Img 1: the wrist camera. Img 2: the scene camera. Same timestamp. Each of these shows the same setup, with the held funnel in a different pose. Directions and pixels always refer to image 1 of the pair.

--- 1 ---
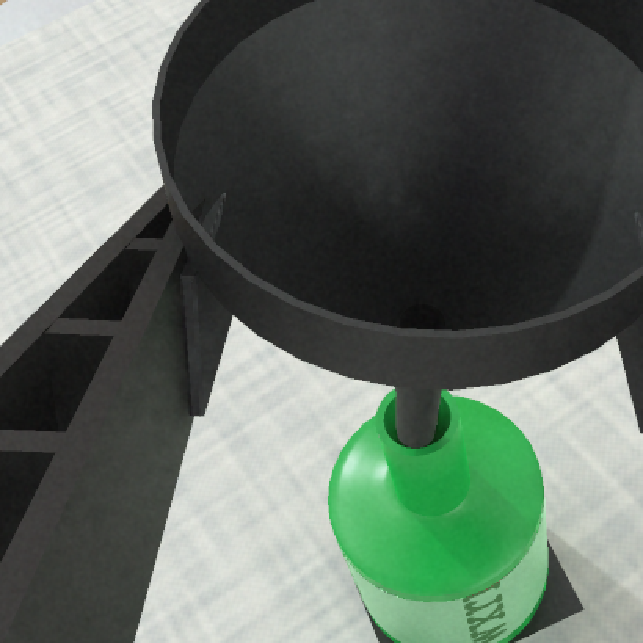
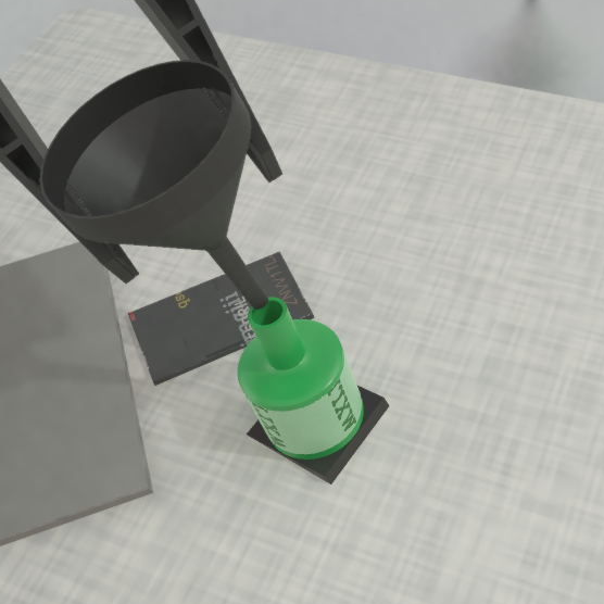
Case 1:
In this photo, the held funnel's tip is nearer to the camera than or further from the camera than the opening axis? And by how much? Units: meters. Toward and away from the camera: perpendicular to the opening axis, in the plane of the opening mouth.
nearer, 0.0036 m
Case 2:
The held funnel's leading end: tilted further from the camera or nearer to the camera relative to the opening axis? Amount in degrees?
further, 3°
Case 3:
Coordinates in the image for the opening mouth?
(417, 417)
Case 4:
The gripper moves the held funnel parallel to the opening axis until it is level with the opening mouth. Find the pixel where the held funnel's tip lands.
(417, 437)
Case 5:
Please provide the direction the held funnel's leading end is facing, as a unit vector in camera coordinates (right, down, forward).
[-0.04, 0.57, 0.82]
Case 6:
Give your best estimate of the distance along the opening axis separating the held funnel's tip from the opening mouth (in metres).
0.0025 m

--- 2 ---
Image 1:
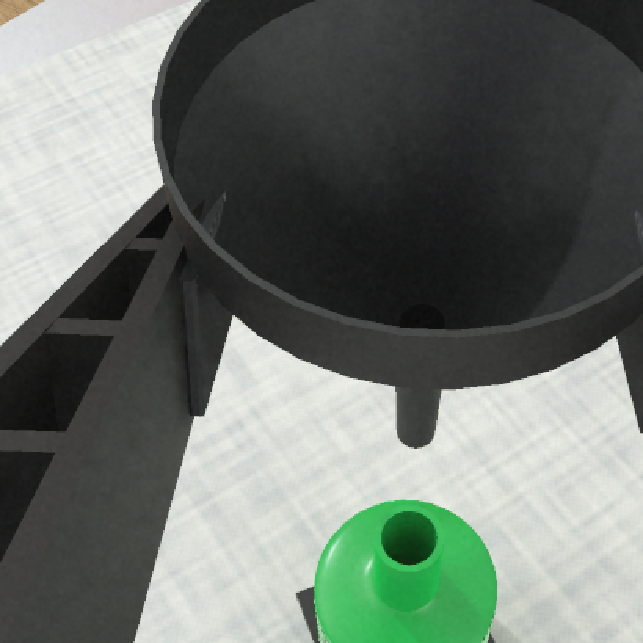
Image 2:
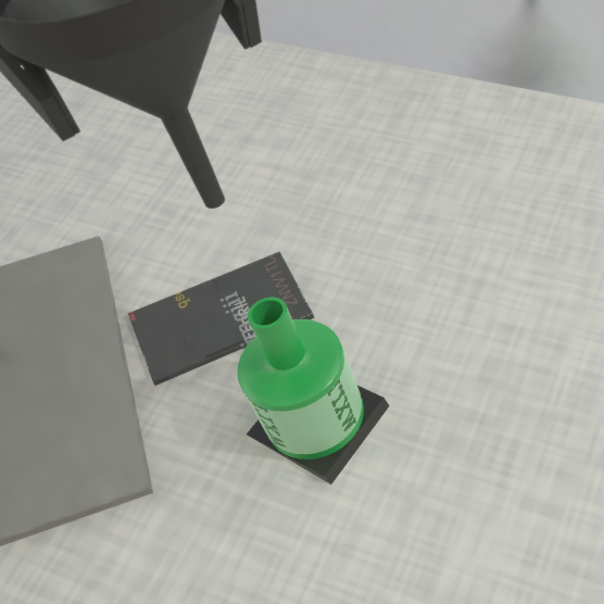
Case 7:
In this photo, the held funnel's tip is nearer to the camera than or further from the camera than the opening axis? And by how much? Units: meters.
nearer, 0.0017 m
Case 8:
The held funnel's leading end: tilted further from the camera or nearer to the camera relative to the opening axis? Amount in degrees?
0°
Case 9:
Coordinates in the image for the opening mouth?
(409, 537)
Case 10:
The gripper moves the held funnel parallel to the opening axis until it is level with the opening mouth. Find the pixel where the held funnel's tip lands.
(408, 545)
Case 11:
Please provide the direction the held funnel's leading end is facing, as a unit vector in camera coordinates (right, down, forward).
[-0.04, 0.57, 0.82]
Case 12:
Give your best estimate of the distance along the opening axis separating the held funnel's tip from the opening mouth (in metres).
0.0508 m

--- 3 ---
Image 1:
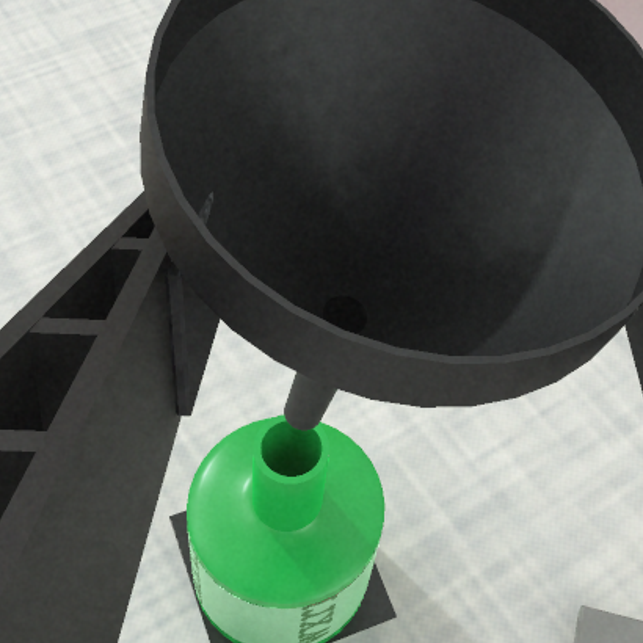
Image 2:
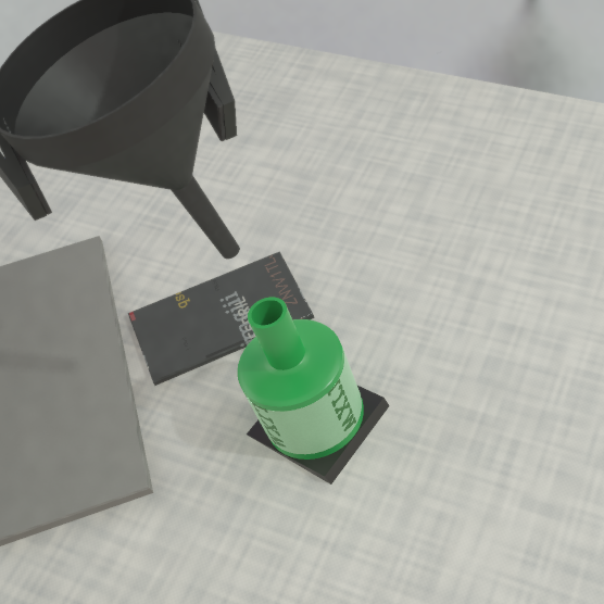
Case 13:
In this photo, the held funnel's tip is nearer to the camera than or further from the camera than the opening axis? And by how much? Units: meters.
nearer, 0.0058 m
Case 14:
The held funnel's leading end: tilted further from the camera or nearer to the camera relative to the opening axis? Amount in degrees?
further, 1°
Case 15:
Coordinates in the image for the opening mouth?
(291, 448)
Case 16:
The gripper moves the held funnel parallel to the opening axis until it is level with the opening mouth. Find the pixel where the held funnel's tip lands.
(297, 477)
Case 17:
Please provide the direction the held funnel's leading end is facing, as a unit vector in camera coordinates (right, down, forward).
[-0.26, 0.52, 0.81]
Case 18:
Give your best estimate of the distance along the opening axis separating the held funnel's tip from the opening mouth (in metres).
0.0270 m
